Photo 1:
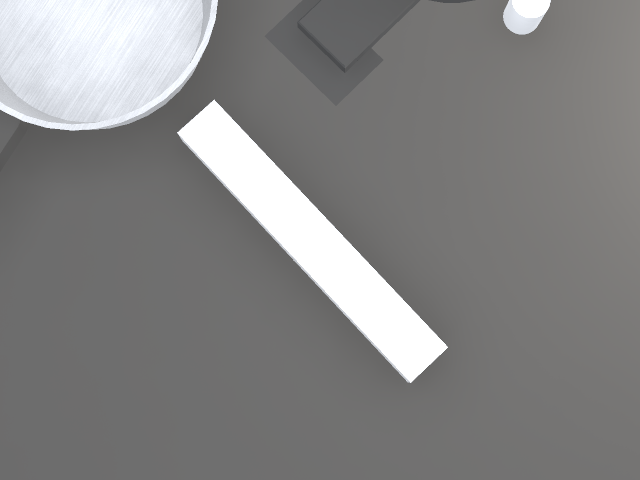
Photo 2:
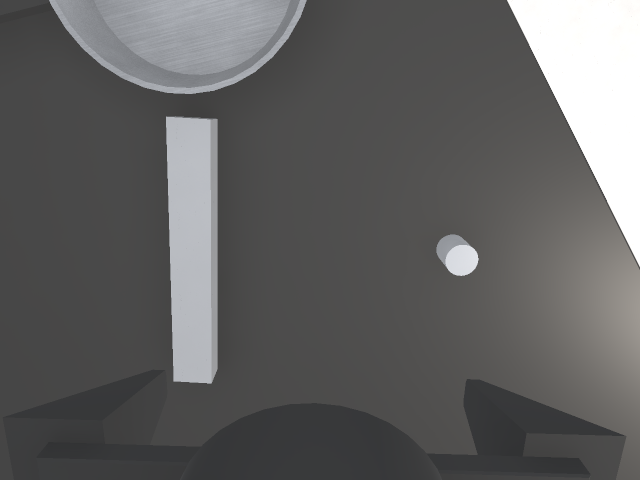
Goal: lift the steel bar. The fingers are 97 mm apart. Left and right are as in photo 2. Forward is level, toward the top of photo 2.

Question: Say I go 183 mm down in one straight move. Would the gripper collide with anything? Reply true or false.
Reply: false
